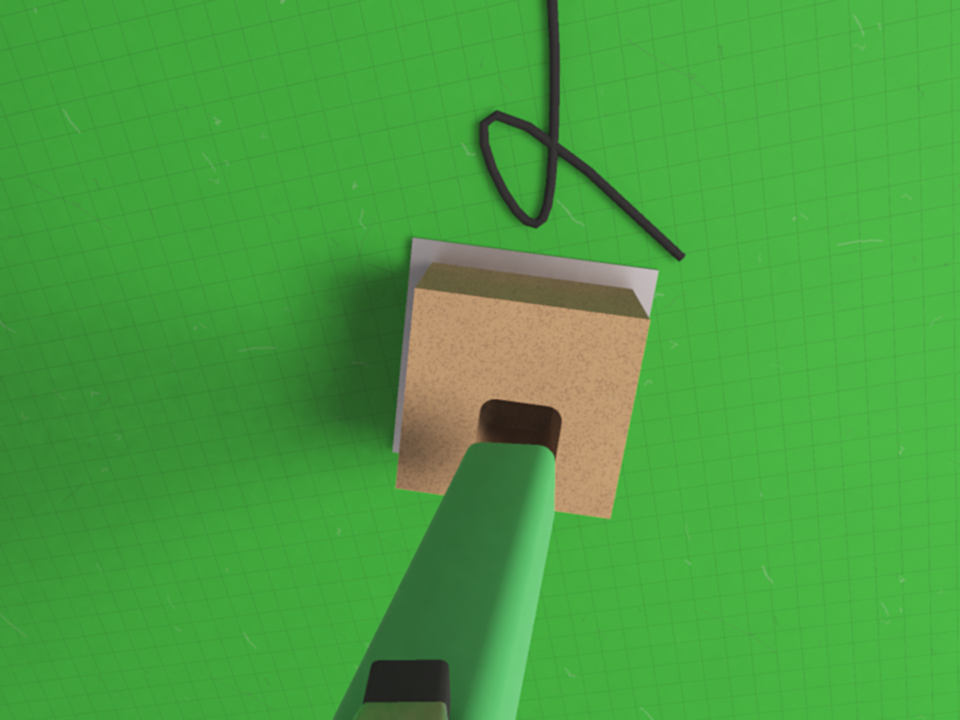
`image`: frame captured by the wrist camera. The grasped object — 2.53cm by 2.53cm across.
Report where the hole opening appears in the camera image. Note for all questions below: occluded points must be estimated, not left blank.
(516, 440)
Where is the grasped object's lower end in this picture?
(510, 483)
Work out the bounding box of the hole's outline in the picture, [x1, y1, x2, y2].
[471, 396, 564, 483]
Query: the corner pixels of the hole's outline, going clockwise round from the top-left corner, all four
(481, 396), (564, 408), (551, 483), (471, 471)
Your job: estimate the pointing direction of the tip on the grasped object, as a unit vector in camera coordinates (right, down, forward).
[0.19, -0.29, 0.94]
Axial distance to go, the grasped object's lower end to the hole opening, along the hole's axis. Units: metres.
0.0294 m
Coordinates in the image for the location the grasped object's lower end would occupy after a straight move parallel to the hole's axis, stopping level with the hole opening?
(512, 440)
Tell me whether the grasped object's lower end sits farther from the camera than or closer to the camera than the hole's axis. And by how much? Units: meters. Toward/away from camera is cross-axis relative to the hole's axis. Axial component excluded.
0.0000 m
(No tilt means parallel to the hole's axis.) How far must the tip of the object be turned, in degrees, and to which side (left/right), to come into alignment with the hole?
7 degrees, left
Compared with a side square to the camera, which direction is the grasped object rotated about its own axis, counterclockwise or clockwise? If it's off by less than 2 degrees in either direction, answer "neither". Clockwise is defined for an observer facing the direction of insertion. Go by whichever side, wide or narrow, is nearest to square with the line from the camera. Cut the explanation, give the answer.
counterclockwise
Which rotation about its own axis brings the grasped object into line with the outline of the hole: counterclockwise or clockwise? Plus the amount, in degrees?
9 degrees clockwise
